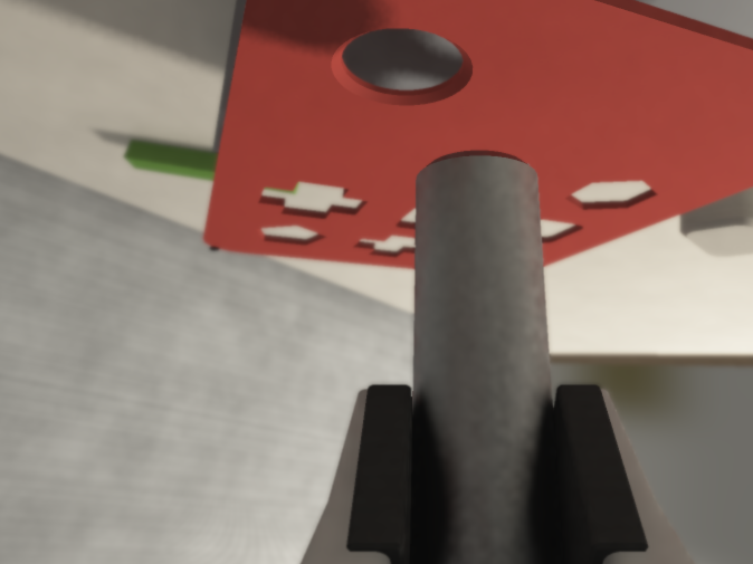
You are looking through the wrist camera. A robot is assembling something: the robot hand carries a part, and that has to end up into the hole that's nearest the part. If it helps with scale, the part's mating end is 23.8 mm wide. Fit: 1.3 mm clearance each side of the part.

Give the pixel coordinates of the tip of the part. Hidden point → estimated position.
x=476, y=170

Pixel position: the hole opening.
x=402, y=71

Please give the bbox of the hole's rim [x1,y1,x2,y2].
[341, 34, 463, 101]

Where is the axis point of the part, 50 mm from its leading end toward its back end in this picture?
x=483, y=449

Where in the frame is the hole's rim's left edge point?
x=341, y=71

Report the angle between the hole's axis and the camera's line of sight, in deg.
58°

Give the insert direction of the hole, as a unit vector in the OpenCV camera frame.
[0.00, -0.93, 0.37]

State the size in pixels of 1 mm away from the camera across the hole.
2.5

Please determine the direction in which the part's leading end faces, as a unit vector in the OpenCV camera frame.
[0.00, -0.93, 0.37]

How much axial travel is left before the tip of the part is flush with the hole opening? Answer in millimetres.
24.0 mm

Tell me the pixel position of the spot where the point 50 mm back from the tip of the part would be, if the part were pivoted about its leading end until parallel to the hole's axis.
x=483, y=449

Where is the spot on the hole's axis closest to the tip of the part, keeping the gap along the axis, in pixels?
x=399, y=174

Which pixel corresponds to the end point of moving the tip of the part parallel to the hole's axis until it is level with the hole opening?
x=473, y=66

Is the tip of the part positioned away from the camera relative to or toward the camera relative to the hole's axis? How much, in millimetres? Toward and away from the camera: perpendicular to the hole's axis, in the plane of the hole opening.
Toward, 1.8 mm

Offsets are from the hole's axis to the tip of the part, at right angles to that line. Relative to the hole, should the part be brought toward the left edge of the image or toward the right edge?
It should be brought toward the left edge.

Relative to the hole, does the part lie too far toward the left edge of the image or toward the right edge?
It lies too far toward the right edge.

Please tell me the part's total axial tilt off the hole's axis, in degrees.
0°
